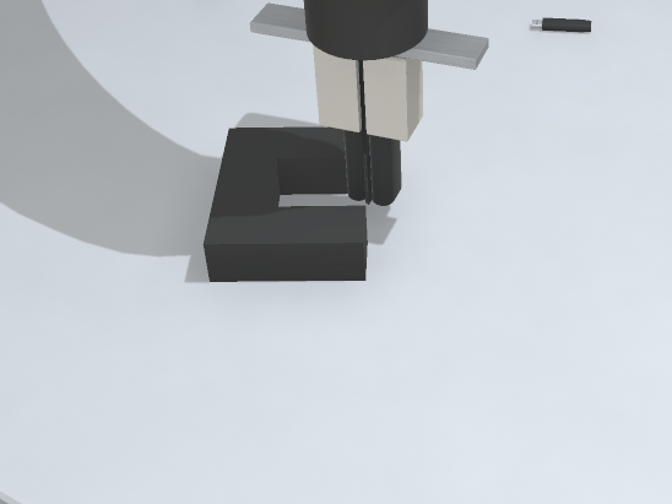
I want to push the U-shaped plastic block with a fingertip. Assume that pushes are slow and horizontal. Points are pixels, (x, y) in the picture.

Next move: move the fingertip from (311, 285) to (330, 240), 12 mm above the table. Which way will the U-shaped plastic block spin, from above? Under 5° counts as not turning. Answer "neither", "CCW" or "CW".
CCW
